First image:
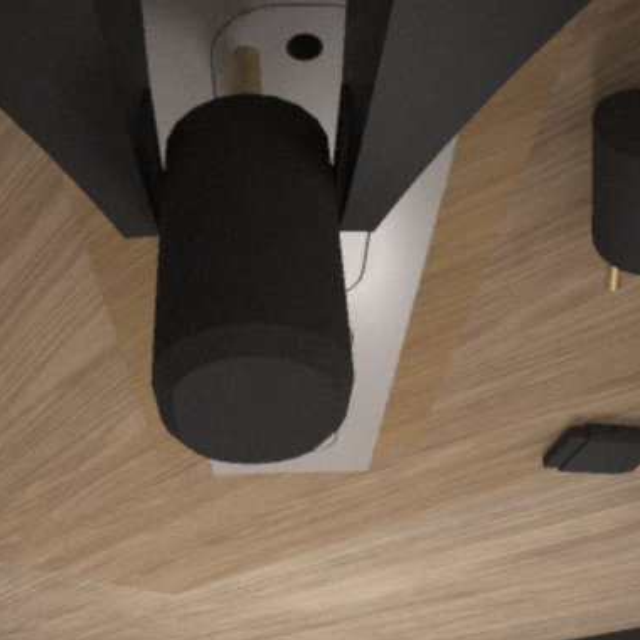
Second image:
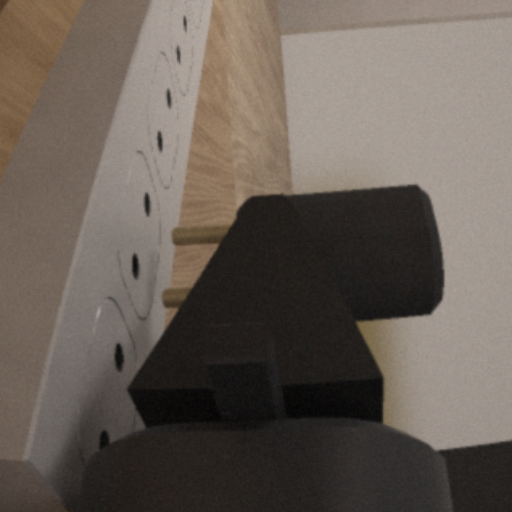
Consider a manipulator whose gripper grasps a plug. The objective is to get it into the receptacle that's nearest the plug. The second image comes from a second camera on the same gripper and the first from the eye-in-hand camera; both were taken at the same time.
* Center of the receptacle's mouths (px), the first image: (303, 92)
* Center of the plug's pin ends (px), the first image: (246, 101)
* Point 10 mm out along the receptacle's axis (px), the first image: (307, 128)
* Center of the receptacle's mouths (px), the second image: (141, 234)
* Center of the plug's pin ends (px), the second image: (168, 266)
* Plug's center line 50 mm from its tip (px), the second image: (391, 251)
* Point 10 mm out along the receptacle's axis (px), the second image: (186, 232)
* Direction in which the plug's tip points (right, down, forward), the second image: [-0.99, 0.08, 0.06]
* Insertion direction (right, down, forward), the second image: [-0.99, 0.08, 0.06]
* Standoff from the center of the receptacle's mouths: 4.3 mm
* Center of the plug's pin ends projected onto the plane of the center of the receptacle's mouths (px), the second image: (150, 267)
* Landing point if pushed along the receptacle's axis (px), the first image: (245, 86)
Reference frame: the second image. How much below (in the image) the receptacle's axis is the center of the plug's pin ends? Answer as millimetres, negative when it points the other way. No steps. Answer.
7.5
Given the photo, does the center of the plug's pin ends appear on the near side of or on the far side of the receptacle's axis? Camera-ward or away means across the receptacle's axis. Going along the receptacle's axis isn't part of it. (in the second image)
Far side
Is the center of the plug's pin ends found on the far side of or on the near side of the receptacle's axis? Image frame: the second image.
Far side
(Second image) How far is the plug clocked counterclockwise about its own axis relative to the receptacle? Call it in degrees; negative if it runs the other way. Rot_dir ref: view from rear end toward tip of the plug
-1
